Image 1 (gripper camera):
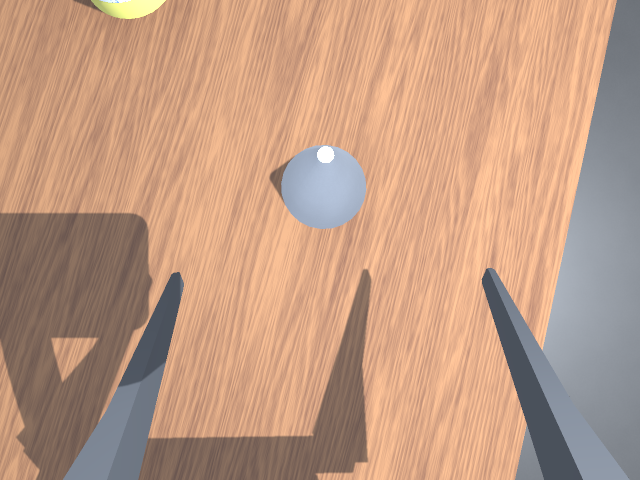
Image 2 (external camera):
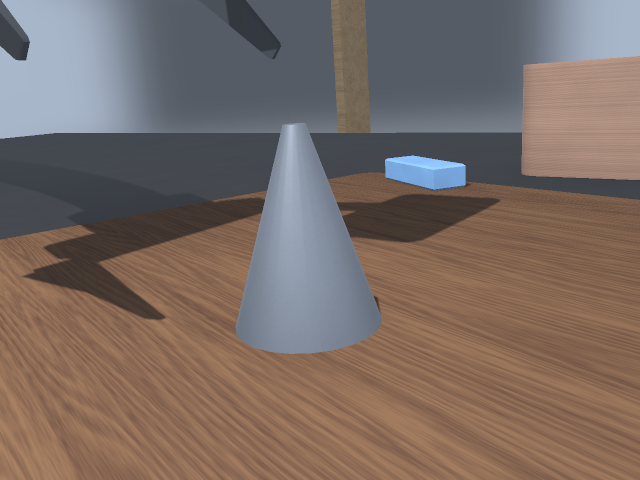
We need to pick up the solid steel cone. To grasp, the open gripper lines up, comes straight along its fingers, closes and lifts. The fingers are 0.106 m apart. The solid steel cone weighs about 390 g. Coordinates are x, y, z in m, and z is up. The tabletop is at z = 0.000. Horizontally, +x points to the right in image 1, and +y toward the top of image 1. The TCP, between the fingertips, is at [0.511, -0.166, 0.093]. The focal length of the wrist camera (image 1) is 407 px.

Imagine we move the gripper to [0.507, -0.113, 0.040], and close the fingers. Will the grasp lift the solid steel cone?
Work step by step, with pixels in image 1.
Open fingertips: [212, 165] and [429, 163]
Their height above the table: 0.040 m
Way in: clear.
The fingers overlap it by 0.017 m from their tips.
Width at the pads: 0.025 m
Once gripped, the pads press on it about 20° from head-on.
Weight: about 390 g
Center of mass: [324, 179]
The pads can hold that.
Answer: Yes.
